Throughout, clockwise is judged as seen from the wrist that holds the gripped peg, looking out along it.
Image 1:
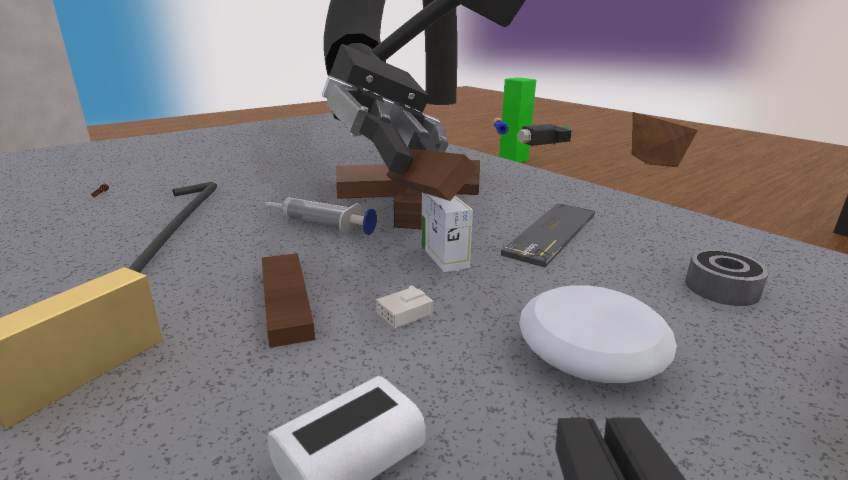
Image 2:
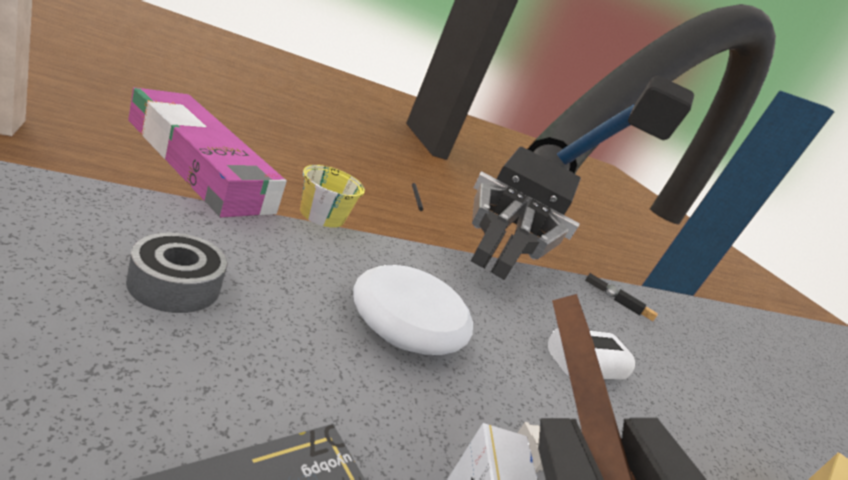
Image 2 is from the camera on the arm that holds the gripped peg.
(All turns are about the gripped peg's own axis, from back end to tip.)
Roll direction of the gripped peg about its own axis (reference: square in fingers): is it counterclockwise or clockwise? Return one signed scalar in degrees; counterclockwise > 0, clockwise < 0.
+24
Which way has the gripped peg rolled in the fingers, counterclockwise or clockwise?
counterclockwise
